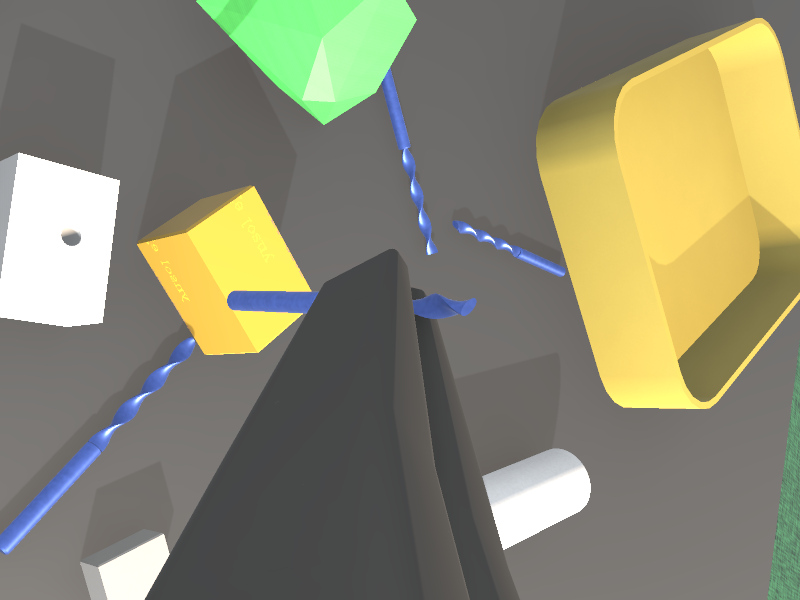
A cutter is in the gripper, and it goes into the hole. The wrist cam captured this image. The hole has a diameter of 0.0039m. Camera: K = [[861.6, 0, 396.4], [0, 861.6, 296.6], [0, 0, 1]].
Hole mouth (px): [71, 235]
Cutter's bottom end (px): [234, 300]
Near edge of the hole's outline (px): [61, 236]
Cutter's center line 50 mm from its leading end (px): [429, 305]
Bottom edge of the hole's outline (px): [73, 245]
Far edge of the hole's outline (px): [81, 234]
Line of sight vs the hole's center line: 26 deg
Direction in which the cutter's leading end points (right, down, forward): [-0.70, -0.01, 0.72]
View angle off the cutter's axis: 33 deg
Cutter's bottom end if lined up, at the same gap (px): [133, 218]
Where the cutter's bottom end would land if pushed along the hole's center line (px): [168, 308]
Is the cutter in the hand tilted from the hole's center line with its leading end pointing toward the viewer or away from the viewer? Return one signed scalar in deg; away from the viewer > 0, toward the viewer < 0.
2
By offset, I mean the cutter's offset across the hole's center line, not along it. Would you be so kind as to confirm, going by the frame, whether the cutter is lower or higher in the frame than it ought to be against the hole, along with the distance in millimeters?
Lower, 17.6 mm
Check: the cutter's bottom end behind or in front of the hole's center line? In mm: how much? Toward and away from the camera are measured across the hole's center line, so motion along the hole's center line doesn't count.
Behind, 16.7 mm
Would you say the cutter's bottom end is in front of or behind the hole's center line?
Behind
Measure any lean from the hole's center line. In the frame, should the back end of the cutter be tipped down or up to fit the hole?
up
